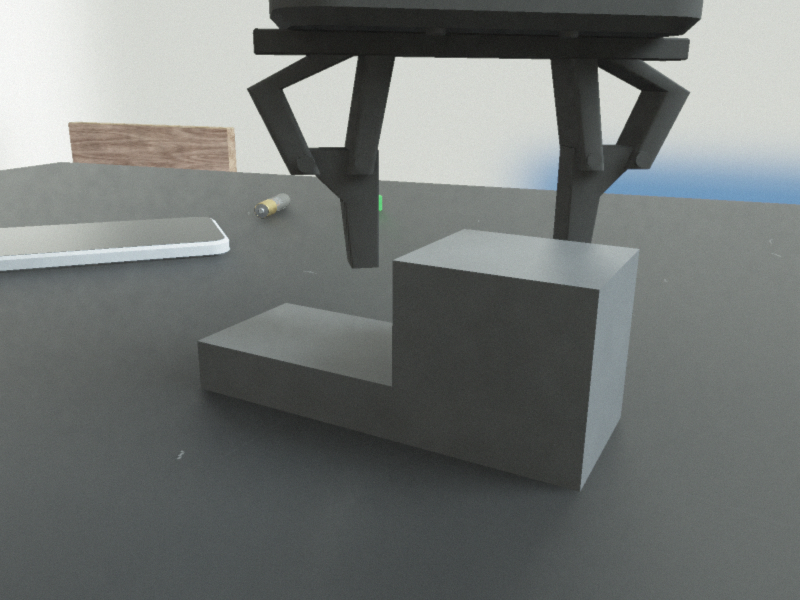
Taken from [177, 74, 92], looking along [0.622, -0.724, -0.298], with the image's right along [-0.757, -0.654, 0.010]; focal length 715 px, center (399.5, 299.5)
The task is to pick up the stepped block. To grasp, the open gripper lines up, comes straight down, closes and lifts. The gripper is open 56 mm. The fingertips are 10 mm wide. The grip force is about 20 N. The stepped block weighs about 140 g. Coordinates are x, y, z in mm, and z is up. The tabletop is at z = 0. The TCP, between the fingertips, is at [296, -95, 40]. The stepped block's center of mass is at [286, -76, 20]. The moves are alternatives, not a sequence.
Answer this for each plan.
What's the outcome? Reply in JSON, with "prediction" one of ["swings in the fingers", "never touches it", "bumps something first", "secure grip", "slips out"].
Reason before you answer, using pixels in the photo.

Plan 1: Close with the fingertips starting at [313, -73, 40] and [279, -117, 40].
Open fingertips: [376, 263] and [557, 255]
Their height above the table: 40 mm
Way in: clear.
The fingers overlap it by 9 mm from their tips.
They meet a corner or a slope.
That's too steep for friction to hold.
Answer: {"prediction": "slips out"}

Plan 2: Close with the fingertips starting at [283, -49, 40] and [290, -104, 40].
Open fingertips: [399, 305] and [501, 258]
Their height above the table: 40 mm
Way in: clear.
The fingers overlap it by 9 mm from their tips.
Width at the pads: 43 mm
Once gripped, the pads press on it about 5° from head-on.
Weight: about 140 g
Center of mass: [454, 350], 1 mm horizontally from the middle of where it's gripped
The pads can hold that.
Answer: {"prediction": "secure grip"}

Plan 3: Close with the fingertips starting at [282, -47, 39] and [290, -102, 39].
Open fingertips: [397, 311] and [500, 263]
Their height above the table: 39 mm
Way in: clear.
The fingers overlap it by 10 mm from their tips.
Width at the pads: 44 mm
Once gripped, the pads press on it about 5° from head-on.
Weight: about 140 g
Center of mass: [454, 350], 0 mm horizontally from the middle of where it's gripped
The pads can hold that.
Answer: {"prediction": "secure grip"}

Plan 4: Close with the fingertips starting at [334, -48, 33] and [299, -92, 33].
Open fingertips: [263, 291] and [453, 282]
Their height above the table: 33 mm
Way in: a finger hits the stepped block at [457, 234].
Answer: {"prediction": "bumps something first"}

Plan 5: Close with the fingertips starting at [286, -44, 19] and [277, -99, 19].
Open fingertips: [375, 387] and [527, 338]
Their height above the table: 19 mm
Way in: a finger hits the stepped block at [546, 241].
Answer: {"prediction": "bumps something first"}
